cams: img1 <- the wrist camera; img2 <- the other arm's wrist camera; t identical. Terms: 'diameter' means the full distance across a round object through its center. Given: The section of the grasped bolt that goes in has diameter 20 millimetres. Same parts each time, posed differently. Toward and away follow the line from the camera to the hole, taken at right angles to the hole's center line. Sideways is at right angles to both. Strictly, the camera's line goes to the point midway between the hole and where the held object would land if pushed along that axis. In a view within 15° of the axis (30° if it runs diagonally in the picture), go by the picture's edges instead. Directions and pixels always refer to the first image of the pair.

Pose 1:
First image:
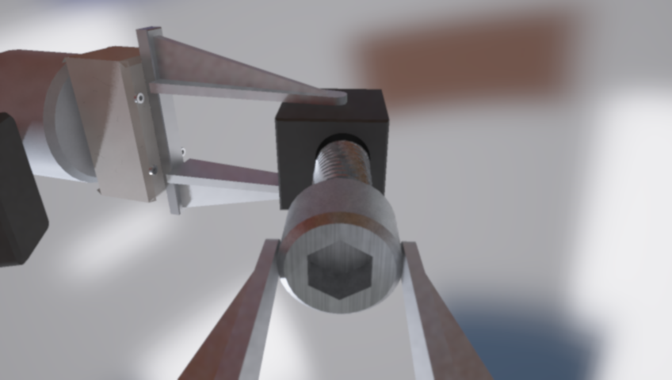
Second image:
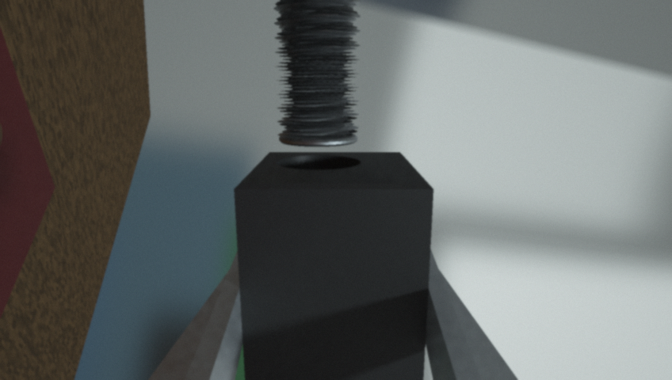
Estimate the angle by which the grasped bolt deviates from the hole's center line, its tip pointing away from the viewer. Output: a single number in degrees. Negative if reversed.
0
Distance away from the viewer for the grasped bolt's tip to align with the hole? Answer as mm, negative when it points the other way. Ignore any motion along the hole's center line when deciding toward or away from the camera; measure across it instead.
0.0
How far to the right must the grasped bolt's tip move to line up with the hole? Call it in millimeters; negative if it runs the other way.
0.0
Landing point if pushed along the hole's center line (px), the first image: (342, 159)
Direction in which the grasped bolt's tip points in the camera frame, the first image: [0.02, -0.46, 0.89]

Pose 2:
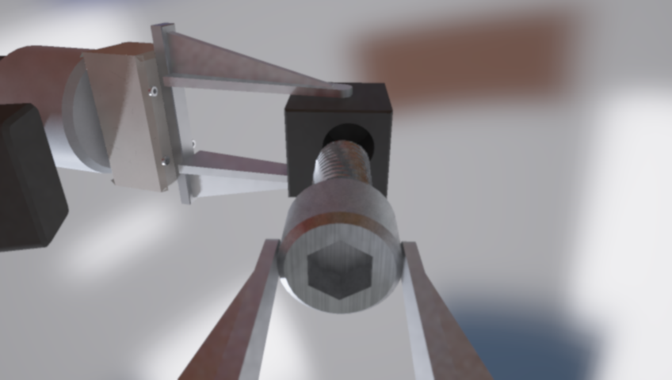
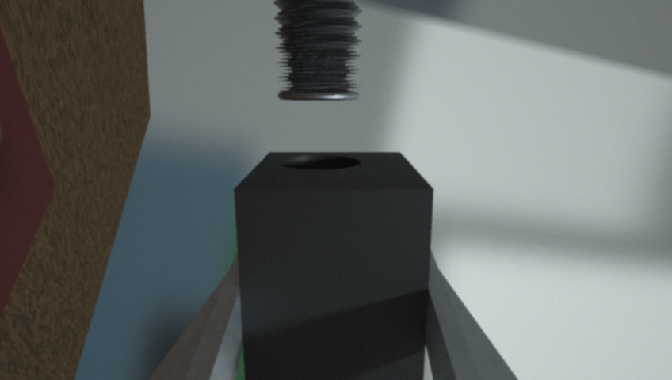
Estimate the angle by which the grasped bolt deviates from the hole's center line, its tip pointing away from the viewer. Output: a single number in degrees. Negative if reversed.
0
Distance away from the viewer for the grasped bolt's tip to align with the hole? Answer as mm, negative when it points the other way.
-0.3
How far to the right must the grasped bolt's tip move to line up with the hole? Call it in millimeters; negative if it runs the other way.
2.2
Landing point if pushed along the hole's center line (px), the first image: (343, 148)
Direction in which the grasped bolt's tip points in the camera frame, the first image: [0.02, -0.46, 0.89]

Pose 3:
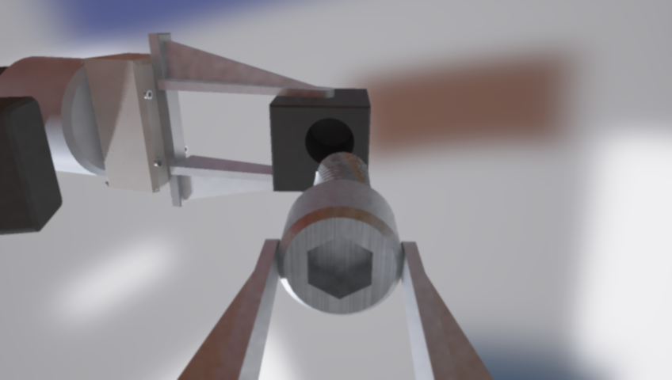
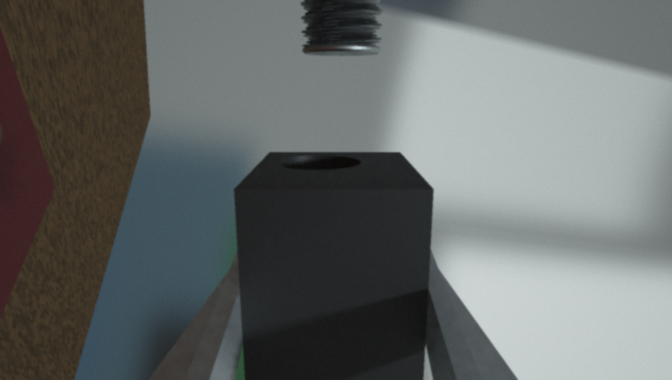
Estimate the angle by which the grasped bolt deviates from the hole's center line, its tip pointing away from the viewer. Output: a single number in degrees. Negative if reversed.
0
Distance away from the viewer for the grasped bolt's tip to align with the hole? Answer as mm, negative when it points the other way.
-5.3
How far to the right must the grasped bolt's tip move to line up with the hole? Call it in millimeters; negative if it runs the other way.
-6.0
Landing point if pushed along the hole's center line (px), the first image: (342, 155)
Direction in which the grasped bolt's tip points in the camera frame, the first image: [0.02, -0.38, 0.92]

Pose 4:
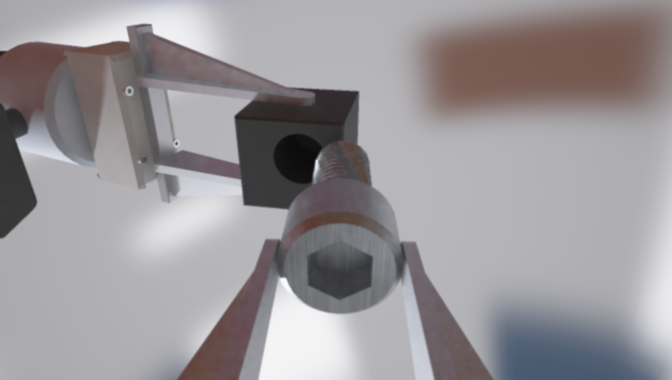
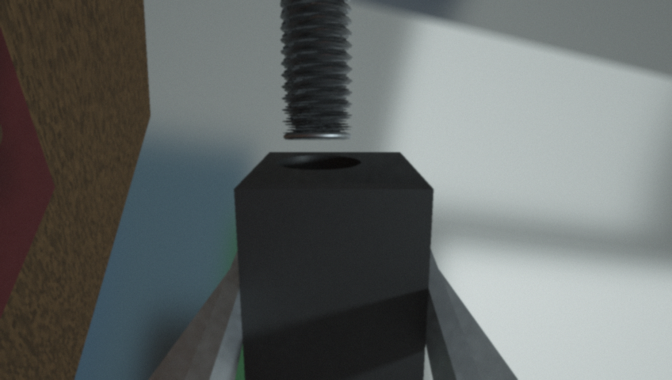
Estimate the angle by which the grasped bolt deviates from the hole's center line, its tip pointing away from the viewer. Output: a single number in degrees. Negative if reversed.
4
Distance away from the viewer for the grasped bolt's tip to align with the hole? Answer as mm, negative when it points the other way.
7.8
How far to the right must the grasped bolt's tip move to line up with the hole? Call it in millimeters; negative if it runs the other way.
-15.1
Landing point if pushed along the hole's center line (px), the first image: (344, 160)
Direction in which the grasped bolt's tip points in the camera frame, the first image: [0.02, -0.46, 0.89]

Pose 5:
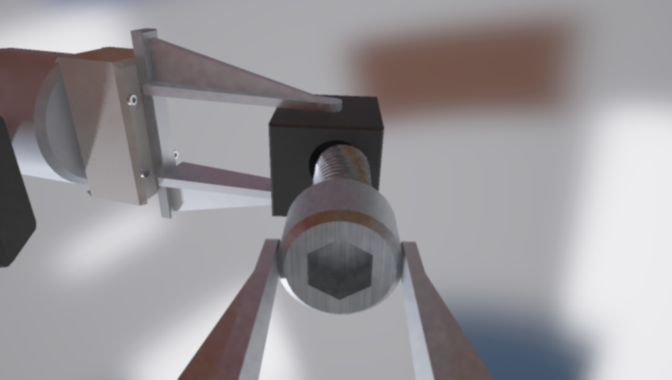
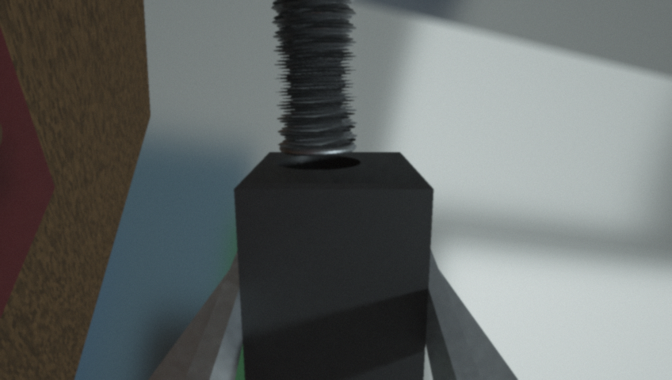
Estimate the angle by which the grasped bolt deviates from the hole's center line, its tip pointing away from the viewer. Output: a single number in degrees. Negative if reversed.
1
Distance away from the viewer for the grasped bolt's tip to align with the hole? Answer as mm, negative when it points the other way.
0.2
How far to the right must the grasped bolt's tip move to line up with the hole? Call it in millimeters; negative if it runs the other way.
-2.3
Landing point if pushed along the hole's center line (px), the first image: (342, 166)
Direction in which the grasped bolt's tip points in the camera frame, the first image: [0.02, -0.43, 0.90]

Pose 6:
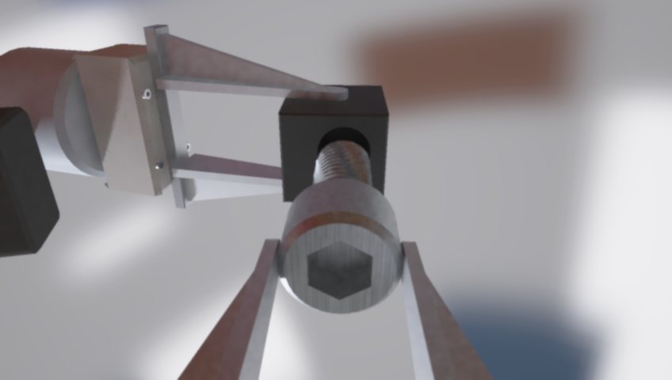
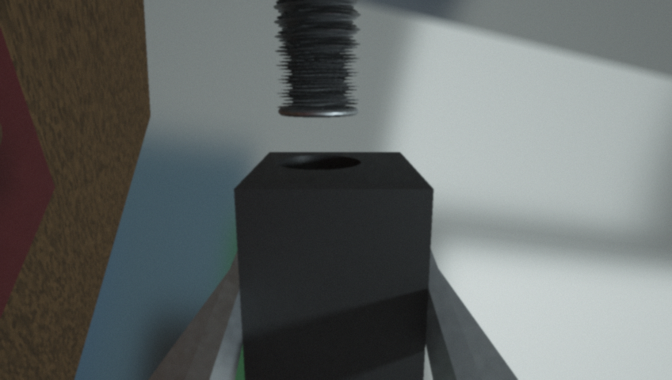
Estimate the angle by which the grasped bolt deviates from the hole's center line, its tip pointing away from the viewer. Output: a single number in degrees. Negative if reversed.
0
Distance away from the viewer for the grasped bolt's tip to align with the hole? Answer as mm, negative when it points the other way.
-0.1
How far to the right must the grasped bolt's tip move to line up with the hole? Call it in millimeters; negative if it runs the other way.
0.3
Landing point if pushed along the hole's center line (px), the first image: (343, 152)
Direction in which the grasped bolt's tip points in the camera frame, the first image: [0.02, -0.46, 0.89]
